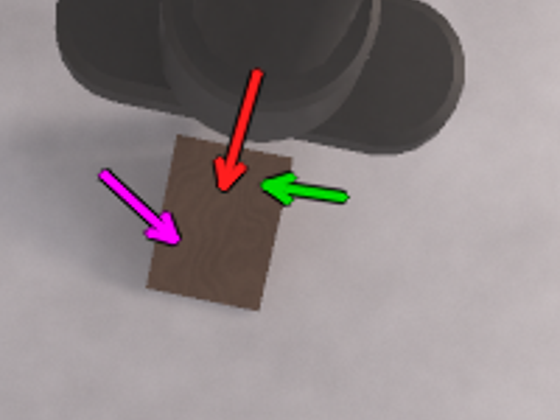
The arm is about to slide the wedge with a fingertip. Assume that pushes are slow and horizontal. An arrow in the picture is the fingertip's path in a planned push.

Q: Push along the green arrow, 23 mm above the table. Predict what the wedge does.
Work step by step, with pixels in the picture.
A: The push goes from [343, 197] to [267, 185].
In the picture, it goes mostly left.
The center of mass is at [221, 206].
The push's line passes above the center of mass.
Pushing left, above the center of mass, turns it counterclockwise.
Answer: It slides, and turns counterclockwise by about 15° (seen from above).
